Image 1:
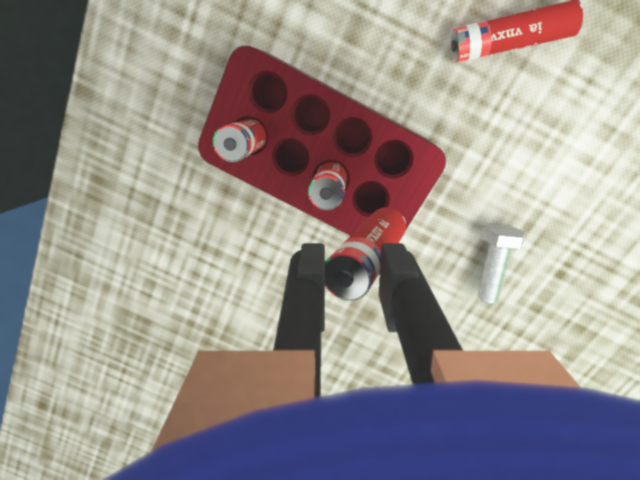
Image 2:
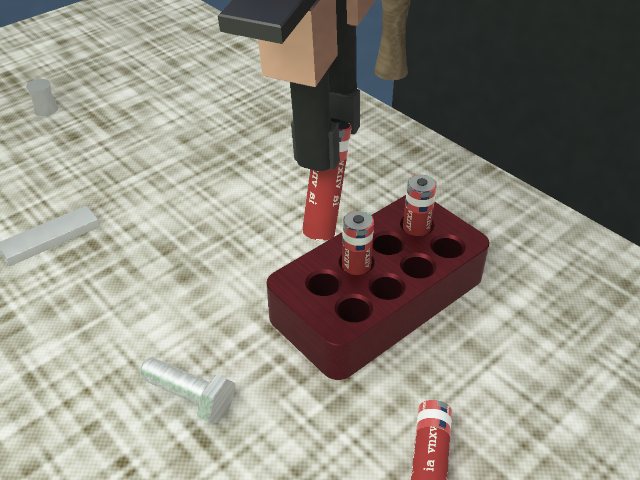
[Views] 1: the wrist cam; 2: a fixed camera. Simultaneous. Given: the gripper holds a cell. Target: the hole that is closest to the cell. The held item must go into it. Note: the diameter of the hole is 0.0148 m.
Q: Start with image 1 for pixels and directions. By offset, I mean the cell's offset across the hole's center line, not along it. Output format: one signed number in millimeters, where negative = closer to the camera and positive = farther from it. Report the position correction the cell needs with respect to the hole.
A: -1
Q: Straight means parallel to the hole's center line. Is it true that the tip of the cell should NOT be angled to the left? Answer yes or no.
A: no
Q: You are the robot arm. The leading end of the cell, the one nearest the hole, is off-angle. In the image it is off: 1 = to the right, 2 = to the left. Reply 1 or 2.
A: 1
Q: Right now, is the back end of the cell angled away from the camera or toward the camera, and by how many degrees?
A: Toward the camera, 4 degrees
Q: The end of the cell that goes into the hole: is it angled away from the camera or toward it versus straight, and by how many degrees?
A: Away from the camera, 4°
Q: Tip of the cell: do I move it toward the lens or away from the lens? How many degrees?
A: Toward the lens, 4°
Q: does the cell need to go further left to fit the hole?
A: yes
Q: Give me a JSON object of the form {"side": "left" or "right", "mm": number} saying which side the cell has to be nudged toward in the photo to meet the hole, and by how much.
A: {"side": "left", "mm": 6}
